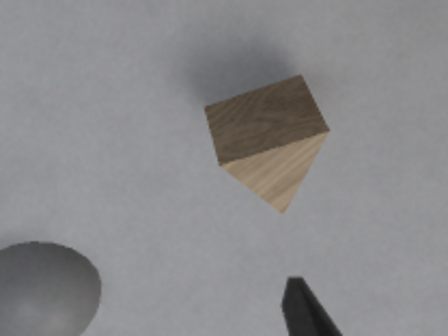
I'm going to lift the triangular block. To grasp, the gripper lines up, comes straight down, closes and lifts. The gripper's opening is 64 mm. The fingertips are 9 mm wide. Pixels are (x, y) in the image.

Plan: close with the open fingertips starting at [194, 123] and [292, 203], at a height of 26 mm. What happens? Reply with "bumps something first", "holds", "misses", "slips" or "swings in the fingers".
holds
